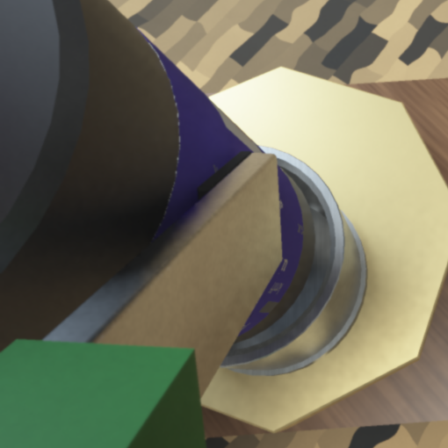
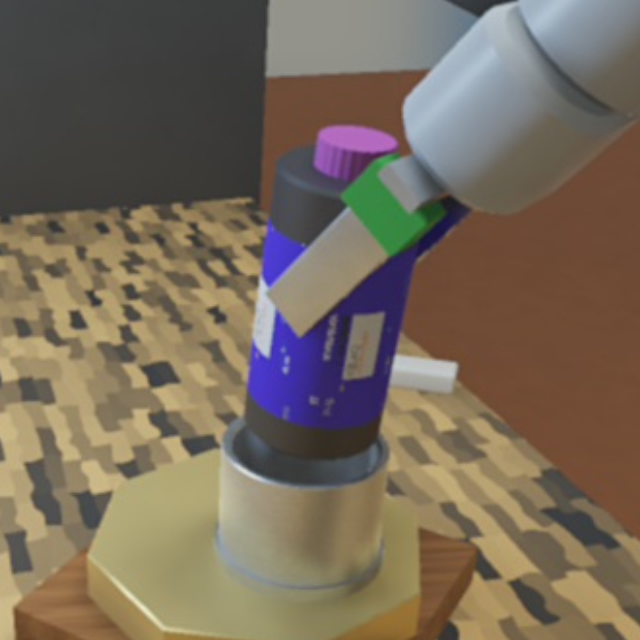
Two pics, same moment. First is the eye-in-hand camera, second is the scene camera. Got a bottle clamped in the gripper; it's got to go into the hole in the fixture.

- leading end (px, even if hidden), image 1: (220, 245)
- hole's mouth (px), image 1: (231, 247)
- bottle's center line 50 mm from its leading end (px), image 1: (138, 217)
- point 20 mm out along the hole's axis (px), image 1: (209, 232)
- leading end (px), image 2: (310, 423)
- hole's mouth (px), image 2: (305, 443)
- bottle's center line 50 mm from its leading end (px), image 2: (326, 326)
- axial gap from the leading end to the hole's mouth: 10.9 mm
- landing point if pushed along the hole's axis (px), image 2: (309, 444)
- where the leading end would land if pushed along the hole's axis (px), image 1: (231, 253)

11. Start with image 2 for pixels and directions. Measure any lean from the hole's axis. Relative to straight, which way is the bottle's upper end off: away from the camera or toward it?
Its upper end is off toward the camera.

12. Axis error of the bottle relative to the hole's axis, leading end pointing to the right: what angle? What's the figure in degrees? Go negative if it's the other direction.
-4.4

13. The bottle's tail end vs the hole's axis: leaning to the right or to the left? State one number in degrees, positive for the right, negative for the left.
4.4

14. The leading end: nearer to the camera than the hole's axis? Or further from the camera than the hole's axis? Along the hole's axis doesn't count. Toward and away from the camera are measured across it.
nearer

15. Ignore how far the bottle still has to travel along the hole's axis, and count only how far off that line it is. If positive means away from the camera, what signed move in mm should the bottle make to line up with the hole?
+0.6 mm

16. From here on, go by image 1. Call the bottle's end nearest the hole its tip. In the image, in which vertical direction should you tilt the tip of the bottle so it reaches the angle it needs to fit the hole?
Down
